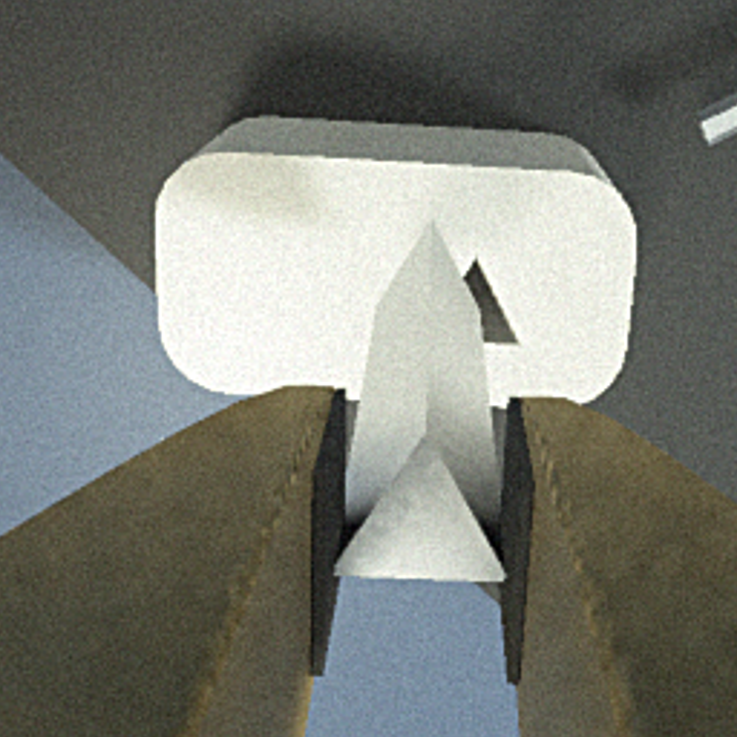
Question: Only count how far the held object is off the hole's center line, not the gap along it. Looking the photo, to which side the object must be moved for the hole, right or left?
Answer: Right
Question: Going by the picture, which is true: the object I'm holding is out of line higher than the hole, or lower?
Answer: higher
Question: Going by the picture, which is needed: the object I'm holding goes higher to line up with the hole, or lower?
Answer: lower
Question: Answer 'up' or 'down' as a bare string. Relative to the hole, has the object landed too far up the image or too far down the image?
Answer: up
